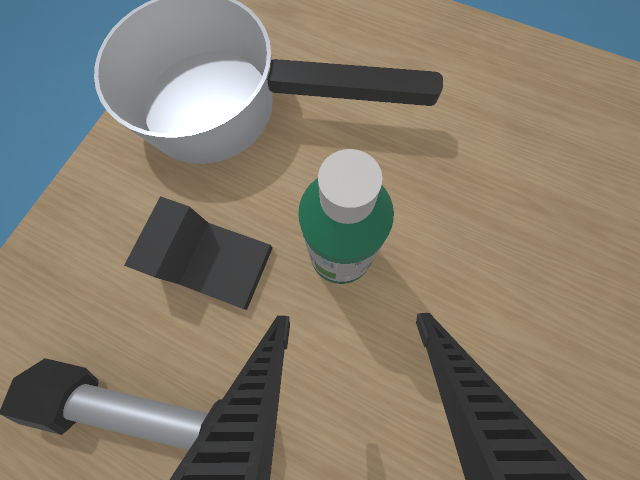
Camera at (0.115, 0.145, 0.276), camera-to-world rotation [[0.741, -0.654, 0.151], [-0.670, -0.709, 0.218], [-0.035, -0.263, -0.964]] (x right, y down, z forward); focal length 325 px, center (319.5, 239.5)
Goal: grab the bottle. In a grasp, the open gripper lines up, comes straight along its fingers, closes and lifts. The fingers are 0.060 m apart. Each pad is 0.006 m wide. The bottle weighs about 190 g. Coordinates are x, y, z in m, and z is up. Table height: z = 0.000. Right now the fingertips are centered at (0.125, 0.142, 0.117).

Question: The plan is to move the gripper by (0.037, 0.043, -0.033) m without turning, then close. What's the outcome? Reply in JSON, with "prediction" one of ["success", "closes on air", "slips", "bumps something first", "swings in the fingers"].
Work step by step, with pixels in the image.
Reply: Open fingertips: (295, 227) and (393, 225)
Their height above the table: 0.085 m
Way in: clear.
The fingers overlap it by 0.031 m from their tips.
Width at the pads: 0.053 m
Once gripped, the pads press on it about 5° from head-on.
Weight: about 190 g
Center of mass: (343, 232)
The pads can hold that.
Answer: {"prediction": "success"}

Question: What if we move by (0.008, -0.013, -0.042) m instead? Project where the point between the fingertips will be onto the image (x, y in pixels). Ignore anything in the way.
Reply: (373, 328)

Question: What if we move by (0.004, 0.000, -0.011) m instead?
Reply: (356, 314)

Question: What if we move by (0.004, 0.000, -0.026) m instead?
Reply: (354, 315)

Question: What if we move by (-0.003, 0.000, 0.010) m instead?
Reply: (349, 322)
